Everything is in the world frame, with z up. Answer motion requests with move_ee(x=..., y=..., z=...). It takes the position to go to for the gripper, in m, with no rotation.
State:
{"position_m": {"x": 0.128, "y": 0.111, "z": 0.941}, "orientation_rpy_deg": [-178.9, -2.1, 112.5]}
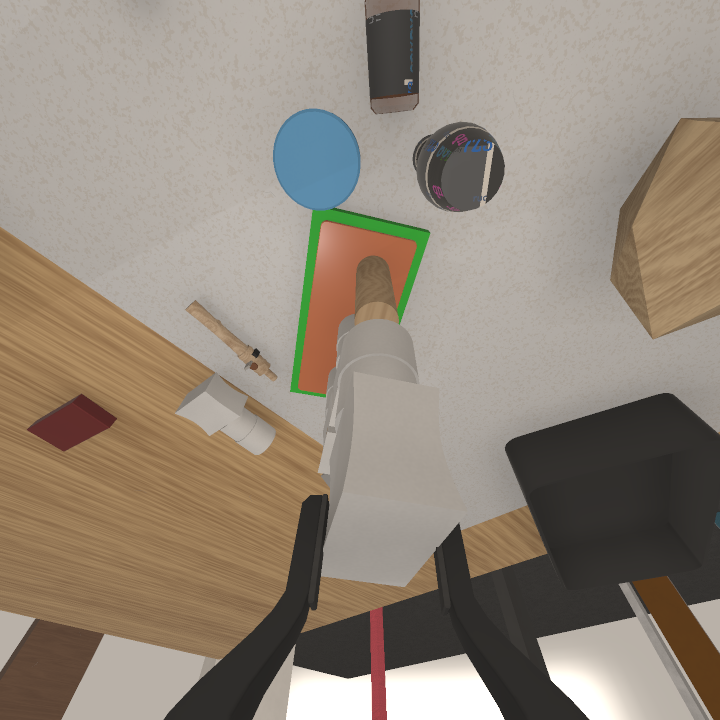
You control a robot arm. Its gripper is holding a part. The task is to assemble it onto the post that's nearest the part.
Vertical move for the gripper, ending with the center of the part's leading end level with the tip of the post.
move_ee(x=0.128, y=0.111, z=0.917)
